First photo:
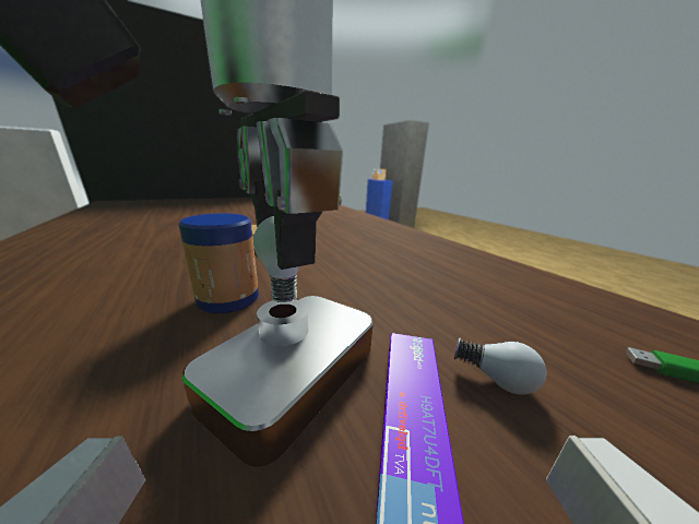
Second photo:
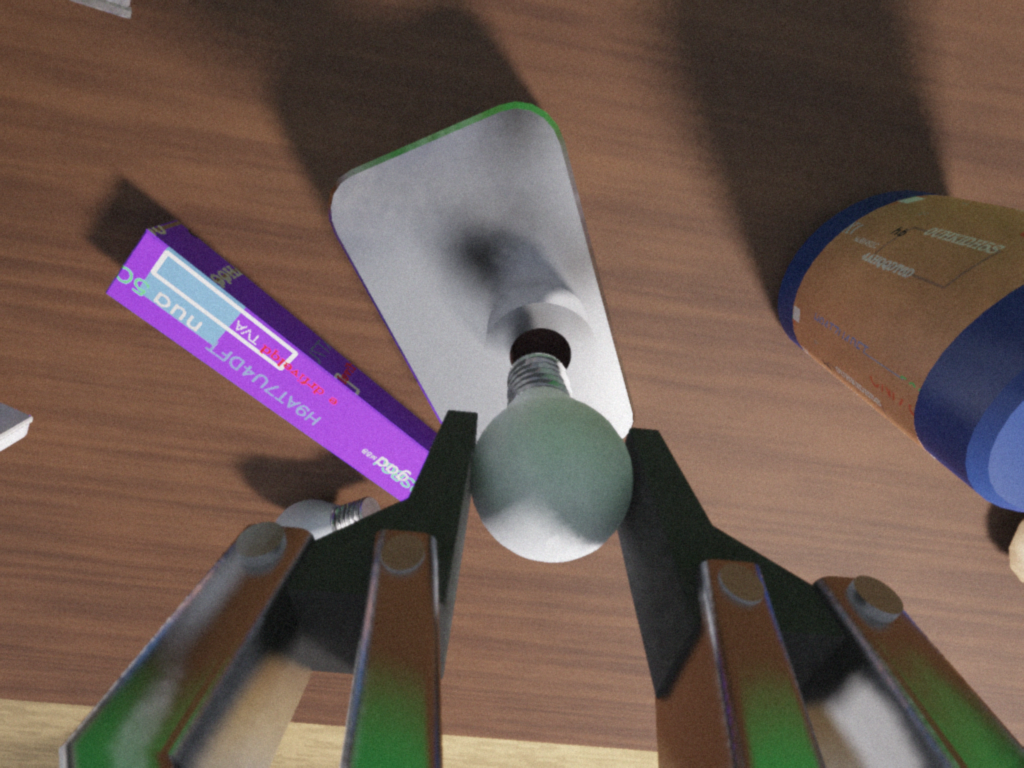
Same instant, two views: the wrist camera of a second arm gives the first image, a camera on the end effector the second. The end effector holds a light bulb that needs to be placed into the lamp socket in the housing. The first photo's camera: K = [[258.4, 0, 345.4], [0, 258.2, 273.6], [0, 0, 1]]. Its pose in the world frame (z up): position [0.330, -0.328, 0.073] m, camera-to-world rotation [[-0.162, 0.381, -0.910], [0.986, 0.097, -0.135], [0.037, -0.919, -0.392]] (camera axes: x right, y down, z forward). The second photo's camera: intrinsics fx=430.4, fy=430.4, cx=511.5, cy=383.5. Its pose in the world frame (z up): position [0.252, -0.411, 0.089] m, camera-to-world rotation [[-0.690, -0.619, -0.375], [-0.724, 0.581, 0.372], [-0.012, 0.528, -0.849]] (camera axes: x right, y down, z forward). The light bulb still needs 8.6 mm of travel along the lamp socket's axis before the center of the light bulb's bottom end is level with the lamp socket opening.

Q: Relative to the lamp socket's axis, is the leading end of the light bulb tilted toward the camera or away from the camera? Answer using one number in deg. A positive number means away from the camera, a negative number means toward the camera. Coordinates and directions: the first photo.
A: -2.7
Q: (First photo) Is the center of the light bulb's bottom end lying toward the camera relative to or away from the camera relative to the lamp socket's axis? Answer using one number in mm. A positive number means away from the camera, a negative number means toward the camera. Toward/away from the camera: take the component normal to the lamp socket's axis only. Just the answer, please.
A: -1
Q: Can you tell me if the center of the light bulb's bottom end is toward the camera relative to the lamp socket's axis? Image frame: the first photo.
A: yes
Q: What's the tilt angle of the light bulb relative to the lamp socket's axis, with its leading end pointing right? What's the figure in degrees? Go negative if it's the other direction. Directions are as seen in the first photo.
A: -0.7
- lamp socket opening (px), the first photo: (282, 310)
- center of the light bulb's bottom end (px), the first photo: (284, 297)
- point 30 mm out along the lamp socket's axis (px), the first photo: (279, 260)
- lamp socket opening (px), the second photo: (540, 356)
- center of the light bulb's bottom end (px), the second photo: (536, 377)
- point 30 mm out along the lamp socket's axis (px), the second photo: (547, 433)
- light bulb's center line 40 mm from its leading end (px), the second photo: (556, 521)
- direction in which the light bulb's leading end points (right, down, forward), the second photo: [-0.03, -0.55, 0.83]
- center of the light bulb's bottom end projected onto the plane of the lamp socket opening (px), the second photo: (535, 359)
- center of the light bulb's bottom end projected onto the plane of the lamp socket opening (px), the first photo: (285, 311)
